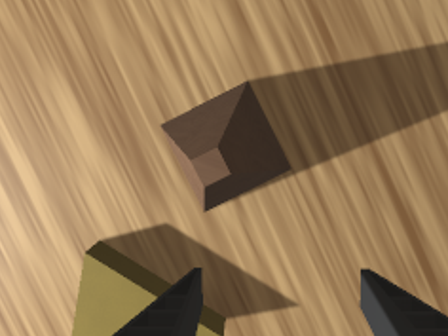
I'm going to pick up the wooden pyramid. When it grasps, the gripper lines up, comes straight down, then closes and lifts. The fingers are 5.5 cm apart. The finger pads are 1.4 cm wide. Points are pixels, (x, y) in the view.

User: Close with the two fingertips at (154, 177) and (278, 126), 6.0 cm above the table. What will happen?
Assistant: It's held firmly, and lifts cleanly.
